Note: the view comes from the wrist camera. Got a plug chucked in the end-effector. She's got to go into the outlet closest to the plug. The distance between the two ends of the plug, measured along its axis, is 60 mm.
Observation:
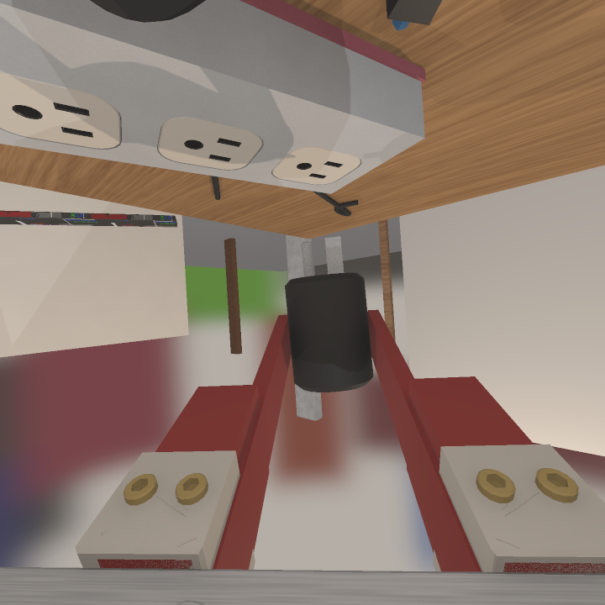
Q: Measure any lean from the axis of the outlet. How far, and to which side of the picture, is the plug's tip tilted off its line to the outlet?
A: 2° to the left
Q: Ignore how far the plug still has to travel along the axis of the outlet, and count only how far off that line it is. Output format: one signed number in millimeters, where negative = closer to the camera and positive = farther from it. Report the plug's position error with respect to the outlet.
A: -5
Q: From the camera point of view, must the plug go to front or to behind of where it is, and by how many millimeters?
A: To behind, 5 mm
